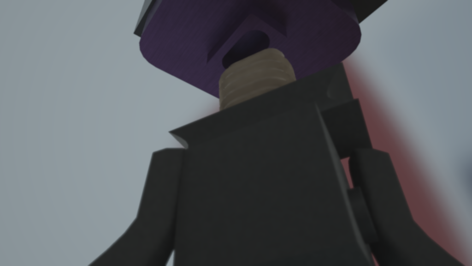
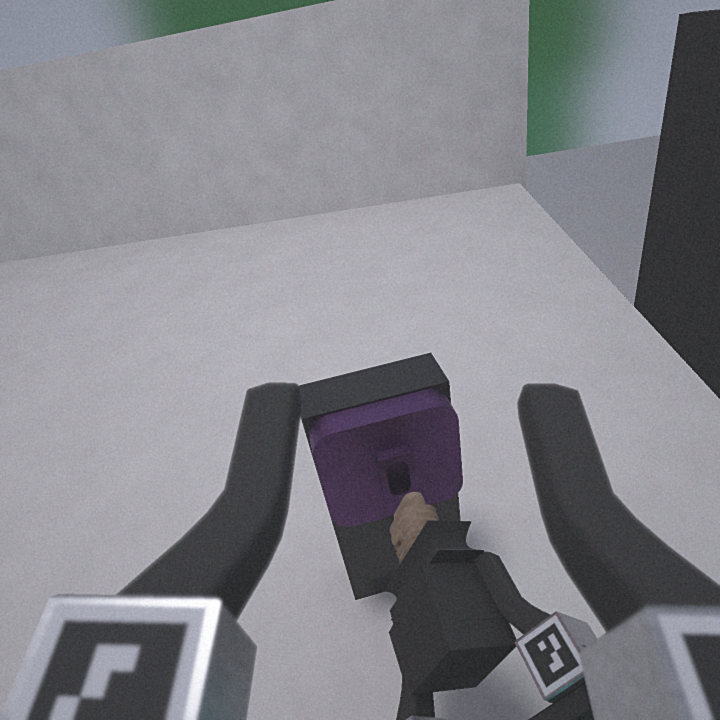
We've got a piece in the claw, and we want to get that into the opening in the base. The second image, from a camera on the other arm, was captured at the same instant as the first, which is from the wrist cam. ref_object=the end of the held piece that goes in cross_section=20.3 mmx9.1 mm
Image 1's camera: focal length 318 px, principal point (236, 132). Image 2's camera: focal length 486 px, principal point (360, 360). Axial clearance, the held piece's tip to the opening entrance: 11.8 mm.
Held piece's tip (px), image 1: (254, 66)
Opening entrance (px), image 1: (245, 52)
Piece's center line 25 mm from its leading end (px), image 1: (262, 122)
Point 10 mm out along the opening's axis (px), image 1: (244, 72)
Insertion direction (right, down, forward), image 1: [0.02, -0.81, 0.59]
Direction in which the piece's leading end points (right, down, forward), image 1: [-0.04, -0.75, 0.66]
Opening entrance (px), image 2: (398, 478)
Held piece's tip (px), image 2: (407, 505)
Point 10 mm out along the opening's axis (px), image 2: (404, 494)
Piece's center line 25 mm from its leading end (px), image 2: (425, 557)
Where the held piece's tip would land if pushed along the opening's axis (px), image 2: (400, 486)
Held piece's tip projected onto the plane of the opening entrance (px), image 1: (254, 43)
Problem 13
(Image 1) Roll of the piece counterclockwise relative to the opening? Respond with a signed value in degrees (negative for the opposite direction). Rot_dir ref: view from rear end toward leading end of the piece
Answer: -27
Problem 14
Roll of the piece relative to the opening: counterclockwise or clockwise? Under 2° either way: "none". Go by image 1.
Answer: Clockwise
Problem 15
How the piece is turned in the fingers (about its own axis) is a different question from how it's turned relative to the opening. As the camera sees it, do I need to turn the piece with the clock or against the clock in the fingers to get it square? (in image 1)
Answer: with
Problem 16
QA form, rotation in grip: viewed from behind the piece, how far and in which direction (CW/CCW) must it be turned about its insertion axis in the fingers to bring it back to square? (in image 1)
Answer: 25° CW
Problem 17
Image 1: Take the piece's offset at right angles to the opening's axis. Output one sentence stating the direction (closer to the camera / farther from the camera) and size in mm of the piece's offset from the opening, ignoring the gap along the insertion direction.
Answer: The piece is 4 mm closer to the camera.
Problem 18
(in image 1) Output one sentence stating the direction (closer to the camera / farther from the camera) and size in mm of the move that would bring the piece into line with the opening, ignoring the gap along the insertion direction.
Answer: Move it 4 mm farther from the camera.
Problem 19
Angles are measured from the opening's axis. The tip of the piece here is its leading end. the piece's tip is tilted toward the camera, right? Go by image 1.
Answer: no
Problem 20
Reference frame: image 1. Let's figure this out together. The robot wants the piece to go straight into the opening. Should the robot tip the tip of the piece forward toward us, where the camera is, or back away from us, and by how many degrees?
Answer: Forward toward us, 5 degrees.
